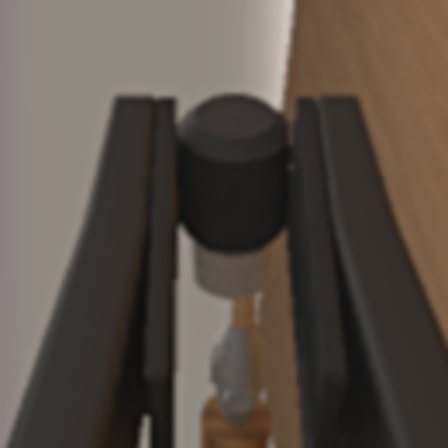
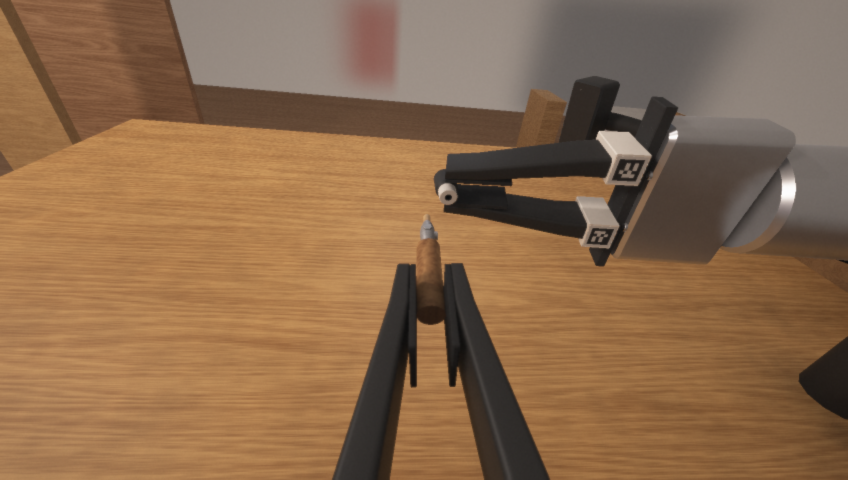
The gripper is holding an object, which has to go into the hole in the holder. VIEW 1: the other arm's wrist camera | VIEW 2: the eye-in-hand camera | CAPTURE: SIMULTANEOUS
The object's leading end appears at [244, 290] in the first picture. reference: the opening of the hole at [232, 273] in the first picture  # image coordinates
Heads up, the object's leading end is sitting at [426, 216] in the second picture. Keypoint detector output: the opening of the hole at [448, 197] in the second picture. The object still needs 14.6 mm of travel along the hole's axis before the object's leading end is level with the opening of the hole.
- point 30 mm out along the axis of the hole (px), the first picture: [229, 438]
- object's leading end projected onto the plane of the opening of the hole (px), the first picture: [246, 209]
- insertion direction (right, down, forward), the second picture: [-0.06, -0.63, 0.78]
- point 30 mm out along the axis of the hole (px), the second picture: [455, 229]
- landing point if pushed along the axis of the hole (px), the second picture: [425, 201]
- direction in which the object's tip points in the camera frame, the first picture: [0.03, -0.84, -0.54]
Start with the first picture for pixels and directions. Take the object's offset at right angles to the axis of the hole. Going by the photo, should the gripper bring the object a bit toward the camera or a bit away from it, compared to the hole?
A bit toward the camera, 13.3 mm.
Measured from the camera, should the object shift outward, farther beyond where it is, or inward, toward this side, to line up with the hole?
Inward
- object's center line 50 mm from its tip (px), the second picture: [429, 282]
